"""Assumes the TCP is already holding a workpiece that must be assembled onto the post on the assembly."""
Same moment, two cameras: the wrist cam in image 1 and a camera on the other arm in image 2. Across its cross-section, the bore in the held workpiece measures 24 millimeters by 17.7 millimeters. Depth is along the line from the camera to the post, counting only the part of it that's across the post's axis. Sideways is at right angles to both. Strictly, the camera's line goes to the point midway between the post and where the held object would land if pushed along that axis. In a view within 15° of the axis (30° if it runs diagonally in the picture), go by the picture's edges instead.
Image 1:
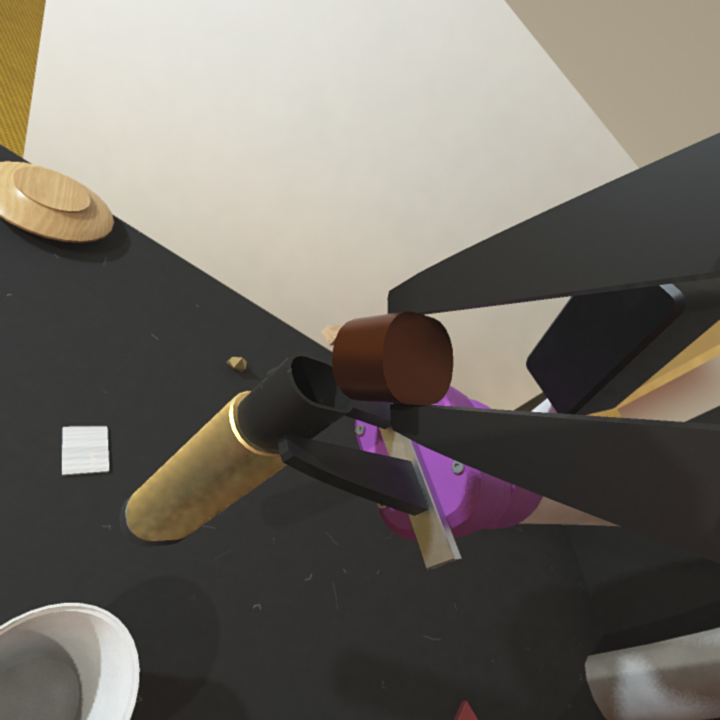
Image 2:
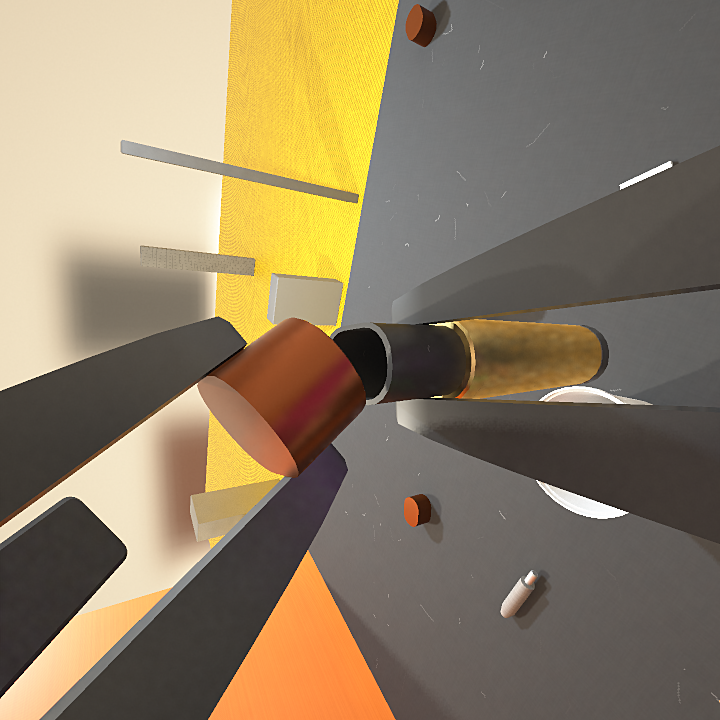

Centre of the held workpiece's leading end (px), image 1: x=370, y=361
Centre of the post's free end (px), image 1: x=322, y=382
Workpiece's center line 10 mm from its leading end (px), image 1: x=400, y=360
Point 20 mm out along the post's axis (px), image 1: x=375, y=339
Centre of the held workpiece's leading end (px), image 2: x=312, y=370
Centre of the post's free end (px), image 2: x=354, y=364
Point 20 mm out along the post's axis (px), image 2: x=268, y=368
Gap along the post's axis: 13.7 mm
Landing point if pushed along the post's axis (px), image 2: x=369, y=367
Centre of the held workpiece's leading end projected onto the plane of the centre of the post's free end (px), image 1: x=336, y=388

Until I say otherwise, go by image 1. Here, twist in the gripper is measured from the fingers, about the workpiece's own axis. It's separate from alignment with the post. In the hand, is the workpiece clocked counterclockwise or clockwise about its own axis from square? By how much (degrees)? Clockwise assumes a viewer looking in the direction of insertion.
6 degrees clockwise

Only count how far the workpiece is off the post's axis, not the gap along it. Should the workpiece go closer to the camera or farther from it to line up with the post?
Closer

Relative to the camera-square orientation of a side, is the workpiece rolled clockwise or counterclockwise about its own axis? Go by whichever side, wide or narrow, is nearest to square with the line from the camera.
Clockwise

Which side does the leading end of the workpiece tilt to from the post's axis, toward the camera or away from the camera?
Away

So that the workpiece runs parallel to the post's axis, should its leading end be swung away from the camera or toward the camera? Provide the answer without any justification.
Toward

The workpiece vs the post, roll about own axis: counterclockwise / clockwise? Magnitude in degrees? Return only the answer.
9 degrees counterclockwise

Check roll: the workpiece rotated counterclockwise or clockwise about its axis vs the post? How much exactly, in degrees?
9 degrees counterclockwise

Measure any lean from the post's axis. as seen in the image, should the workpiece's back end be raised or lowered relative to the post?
it should be raised.
